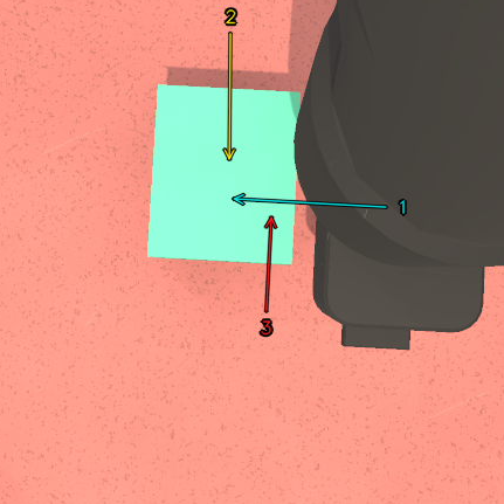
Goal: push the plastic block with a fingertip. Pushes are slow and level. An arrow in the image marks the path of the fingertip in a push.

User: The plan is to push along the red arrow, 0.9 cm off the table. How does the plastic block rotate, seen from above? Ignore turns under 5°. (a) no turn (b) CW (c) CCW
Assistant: c
